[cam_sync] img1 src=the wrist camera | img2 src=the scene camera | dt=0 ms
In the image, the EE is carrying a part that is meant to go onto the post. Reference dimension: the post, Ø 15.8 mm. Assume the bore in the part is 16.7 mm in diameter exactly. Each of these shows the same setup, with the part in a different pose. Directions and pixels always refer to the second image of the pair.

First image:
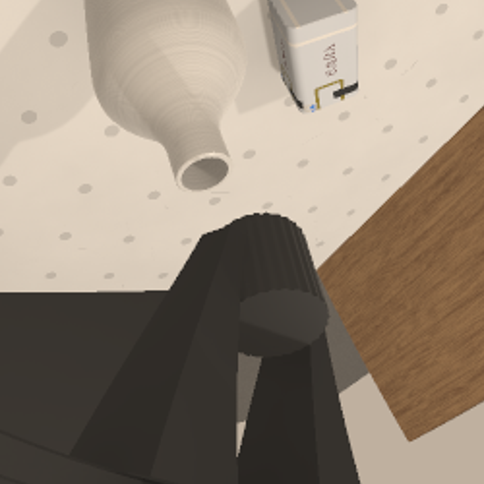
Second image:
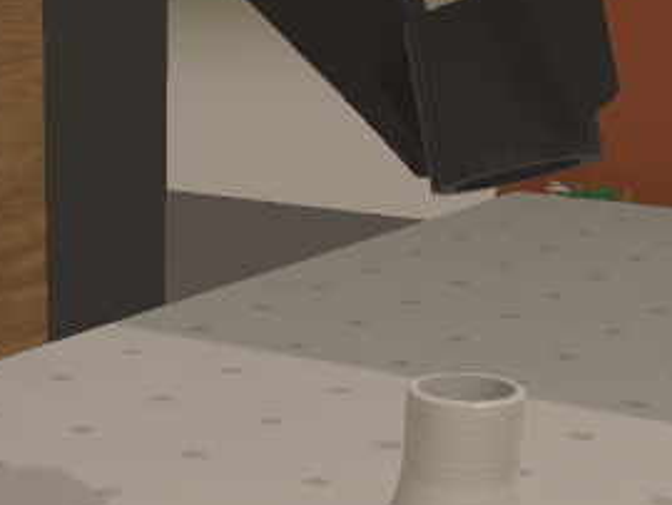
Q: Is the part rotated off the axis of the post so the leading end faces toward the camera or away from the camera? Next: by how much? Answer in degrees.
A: toward, 15°
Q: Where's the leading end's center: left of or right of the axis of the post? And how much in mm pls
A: right, 4.3 mm
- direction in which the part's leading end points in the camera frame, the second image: [0.19, 0.98, 0.07]

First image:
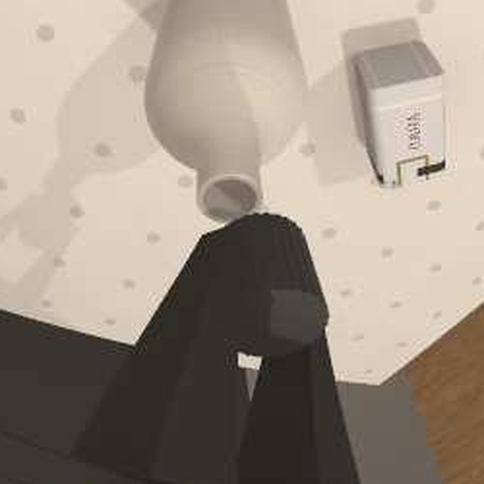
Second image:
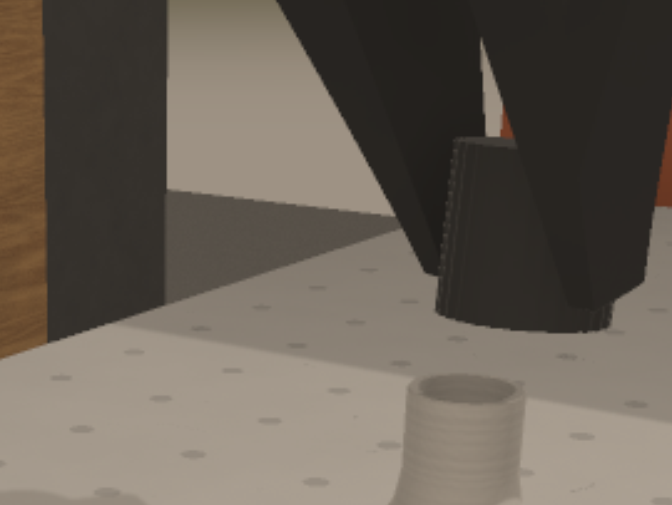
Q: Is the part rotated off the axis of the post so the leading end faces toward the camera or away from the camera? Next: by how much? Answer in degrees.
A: toward, 5°
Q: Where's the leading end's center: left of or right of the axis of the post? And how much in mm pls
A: right, 6.3 mm
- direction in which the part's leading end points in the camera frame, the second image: [-0.05, 0.95, 0.31]

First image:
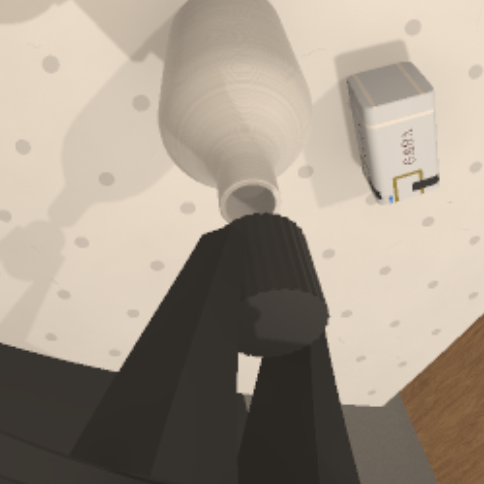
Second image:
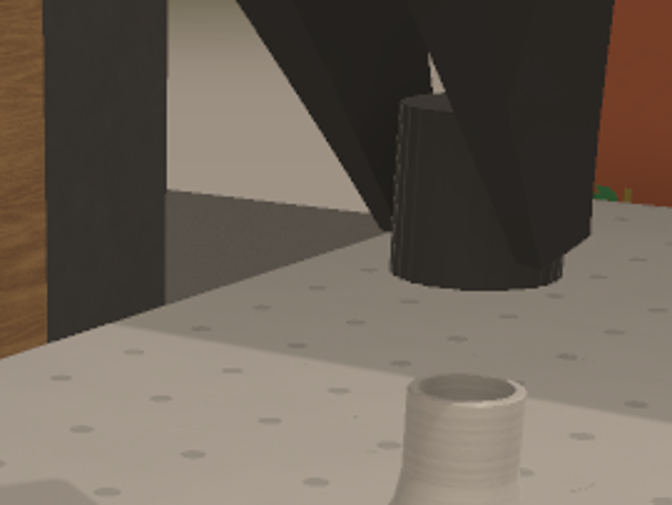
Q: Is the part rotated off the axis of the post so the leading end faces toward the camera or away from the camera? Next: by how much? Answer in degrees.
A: 0°
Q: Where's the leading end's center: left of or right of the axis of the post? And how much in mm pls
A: left, 0.1 mm
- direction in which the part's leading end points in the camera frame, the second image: [0.01, 0.93, 0.38]

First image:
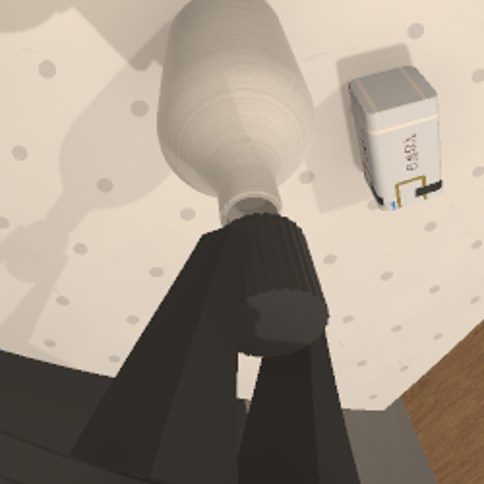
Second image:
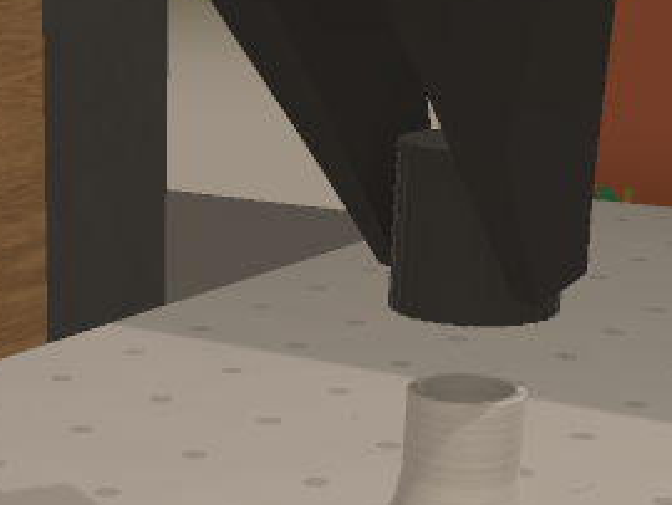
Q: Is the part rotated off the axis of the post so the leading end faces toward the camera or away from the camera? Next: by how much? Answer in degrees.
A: 0°
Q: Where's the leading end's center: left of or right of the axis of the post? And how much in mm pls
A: 0.0 mm
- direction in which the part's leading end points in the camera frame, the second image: [0.02, 0.93, 0.38]
